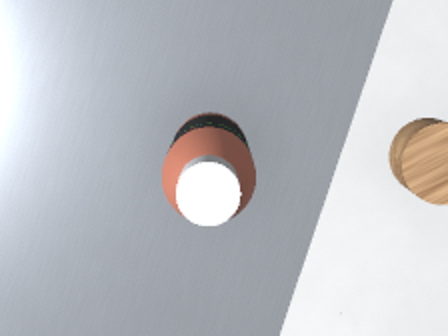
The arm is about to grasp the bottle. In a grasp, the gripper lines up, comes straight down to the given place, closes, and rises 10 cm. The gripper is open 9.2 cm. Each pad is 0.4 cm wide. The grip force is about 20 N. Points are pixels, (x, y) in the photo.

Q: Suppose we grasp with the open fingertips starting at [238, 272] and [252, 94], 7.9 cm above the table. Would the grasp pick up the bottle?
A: No.
